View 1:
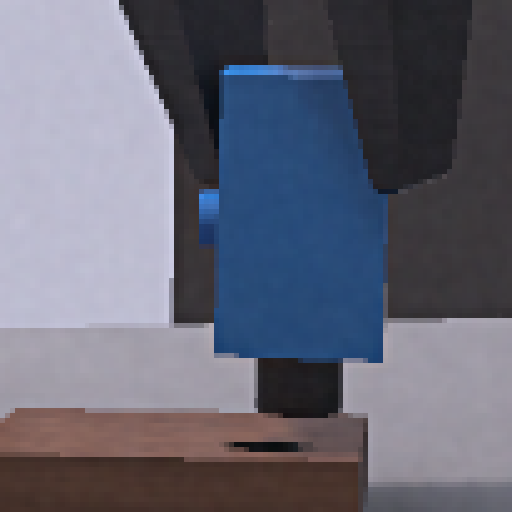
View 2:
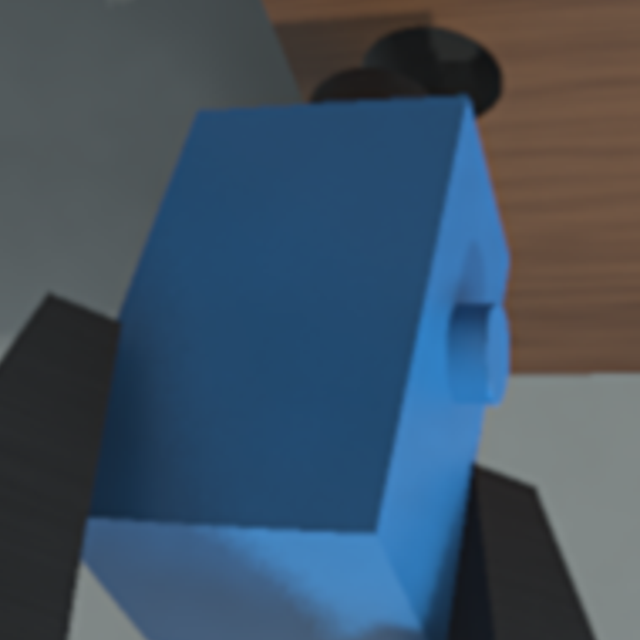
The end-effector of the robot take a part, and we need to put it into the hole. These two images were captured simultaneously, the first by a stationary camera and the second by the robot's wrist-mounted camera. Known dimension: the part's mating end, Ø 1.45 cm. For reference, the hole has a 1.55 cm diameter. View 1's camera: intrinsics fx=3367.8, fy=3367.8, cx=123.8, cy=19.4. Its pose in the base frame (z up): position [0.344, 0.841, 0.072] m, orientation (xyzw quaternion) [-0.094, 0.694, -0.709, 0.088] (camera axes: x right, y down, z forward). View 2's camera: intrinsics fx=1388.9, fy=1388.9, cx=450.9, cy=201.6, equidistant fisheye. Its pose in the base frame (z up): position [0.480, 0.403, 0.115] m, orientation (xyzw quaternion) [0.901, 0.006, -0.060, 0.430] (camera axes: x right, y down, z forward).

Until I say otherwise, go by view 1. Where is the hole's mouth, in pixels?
[268, 447]
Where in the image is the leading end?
[298, 410]
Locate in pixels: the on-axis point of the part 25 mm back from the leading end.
[302, 259]
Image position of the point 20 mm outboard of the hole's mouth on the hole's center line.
[269, 325]
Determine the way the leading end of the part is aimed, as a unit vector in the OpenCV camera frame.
[-0.02, 1.00, 0.06]
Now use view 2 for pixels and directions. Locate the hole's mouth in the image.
[432, 77]
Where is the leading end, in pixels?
[376, 116]
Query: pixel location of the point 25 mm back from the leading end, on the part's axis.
[326, 301]
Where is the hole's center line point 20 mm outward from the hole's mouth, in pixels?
[407, 224]
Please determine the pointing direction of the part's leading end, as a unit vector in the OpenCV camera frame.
[0.15, -0.73, 0.67]
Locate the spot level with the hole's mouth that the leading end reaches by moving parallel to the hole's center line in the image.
[385, 73]
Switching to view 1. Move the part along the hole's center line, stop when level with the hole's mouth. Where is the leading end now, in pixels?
[298, 448]
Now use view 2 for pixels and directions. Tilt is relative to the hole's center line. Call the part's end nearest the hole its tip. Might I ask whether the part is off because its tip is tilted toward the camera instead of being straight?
No
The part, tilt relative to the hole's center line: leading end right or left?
right
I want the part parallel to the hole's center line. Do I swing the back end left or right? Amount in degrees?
3 degrees right
